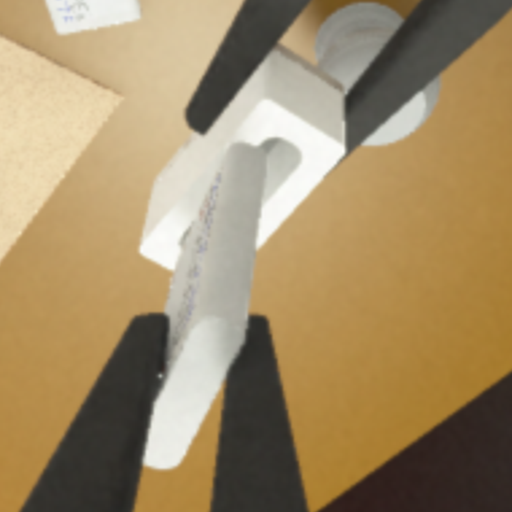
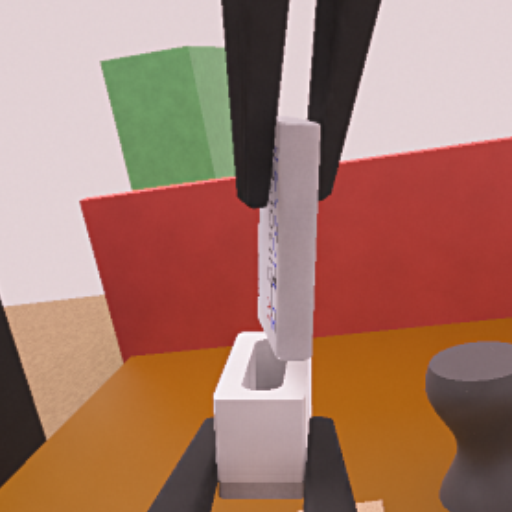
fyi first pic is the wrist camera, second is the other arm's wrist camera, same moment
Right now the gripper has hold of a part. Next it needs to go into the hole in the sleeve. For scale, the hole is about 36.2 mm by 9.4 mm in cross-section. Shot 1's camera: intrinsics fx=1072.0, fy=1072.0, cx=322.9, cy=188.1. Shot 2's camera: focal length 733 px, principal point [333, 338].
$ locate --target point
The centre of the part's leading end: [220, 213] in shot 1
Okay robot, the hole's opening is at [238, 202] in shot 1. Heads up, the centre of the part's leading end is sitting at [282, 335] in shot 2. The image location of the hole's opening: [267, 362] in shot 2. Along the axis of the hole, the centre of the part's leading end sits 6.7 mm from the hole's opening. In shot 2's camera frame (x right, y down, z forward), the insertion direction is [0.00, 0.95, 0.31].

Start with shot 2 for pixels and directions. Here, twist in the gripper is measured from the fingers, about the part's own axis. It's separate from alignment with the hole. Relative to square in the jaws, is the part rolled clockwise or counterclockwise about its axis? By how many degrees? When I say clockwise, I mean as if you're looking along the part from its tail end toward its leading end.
Clockwise, 22 degrees
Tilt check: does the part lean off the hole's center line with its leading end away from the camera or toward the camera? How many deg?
Away, 1 degree
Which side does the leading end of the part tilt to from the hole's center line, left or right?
Left
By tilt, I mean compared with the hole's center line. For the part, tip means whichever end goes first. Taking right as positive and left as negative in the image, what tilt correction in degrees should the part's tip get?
3°
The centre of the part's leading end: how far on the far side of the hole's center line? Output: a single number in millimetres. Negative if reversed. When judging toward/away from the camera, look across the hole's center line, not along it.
-0.4
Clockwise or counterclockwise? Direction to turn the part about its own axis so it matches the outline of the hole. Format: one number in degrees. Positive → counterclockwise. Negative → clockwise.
-13
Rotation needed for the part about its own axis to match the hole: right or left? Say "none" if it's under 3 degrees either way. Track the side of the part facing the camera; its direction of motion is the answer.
Left
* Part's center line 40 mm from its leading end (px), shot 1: [193, 355]
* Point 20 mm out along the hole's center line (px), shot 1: [231, 266]
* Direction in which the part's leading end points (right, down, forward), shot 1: [0.03, -0.56, 0.83]
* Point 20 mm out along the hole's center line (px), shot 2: [265, 281]
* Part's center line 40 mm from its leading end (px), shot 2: [287, 164]
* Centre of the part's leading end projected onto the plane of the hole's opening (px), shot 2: [283, 362]
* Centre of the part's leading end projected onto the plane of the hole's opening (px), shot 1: [223, 192]
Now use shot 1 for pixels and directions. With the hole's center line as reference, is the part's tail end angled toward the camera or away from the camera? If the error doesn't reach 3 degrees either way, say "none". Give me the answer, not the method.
none
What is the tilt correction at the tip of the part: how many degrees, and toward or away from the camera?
2° toward the camera
